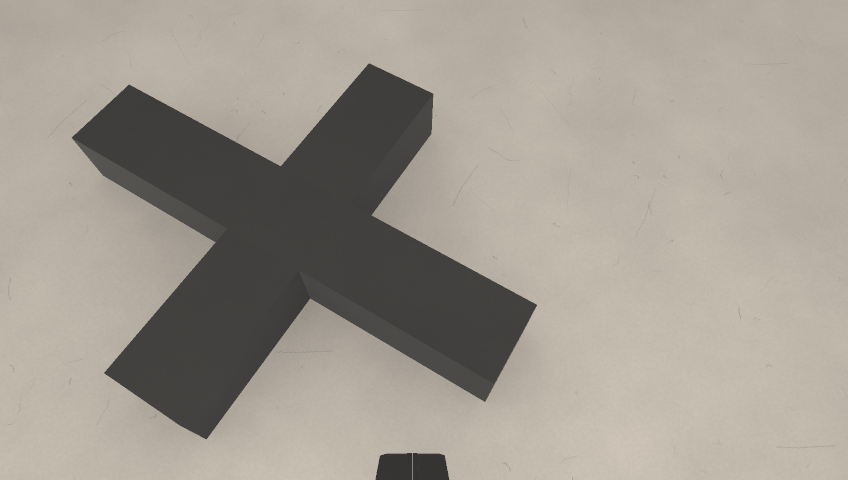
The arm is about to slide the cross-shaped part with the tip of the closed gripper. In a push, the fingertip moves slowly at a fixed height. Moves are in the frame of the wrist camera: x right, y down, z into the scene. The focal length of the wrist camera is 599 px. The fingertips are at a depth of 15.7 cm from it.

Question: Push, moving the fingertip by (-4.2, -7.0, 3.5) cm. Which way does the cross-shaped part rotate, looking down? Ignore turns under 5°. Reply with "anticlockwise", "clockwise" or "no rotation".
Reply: no rotation

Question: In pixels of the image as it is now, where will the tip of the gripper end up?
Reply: (282, 201)

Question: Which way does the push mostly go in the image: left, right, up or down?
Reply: up

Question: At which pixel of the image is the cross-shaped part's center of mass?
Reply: (295, 233)
